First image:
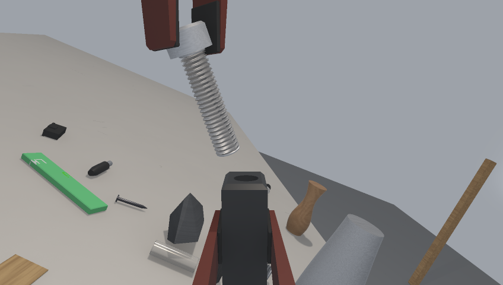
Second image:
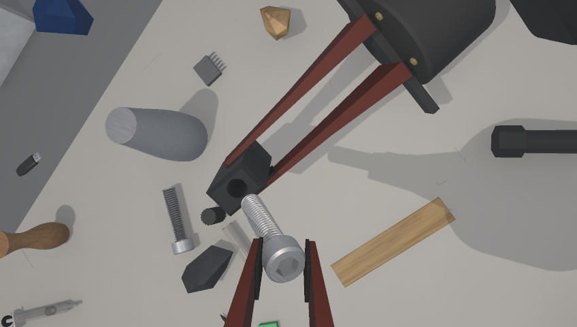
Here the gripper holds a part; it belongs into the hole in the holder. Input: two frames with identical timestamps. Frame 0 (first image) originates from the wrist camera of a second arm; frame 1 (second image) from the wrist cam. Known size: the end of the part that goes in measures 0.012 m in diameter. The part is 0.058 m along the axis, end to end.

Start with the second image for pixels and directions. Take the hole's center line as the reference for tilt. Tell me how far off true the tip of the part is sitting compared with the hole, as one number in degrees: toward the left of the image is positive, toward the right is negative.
22°

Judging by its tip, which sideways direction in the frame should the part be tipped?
Right

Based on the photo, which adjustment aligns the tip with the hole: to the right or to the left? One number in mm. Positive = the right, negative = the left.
-10.0
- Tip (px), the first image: (228, 151)
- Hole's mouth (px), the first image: (246, 178)
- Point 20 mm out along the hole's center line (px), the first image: (246, 137)
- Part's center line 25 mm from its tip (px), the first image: (210, 101)
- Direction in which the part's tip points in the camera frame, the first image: [0.31, 0.89, 0.35]
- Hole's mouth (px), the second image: (237, 188)
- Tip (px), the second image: (250, 202)
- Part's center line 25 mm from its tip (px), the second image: (264, 226)
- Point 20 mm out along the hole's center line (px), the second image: (231, 203)
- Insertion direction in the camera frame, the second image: [0.03, -0.33, 0.94]
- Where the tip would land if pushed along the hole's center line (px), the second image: (253, 192)
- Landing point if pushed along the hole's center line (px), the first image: (228, 181)

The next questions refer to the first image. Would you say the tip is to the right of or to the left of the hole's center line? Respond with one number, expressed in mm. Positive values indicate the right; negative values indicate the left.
-8.4
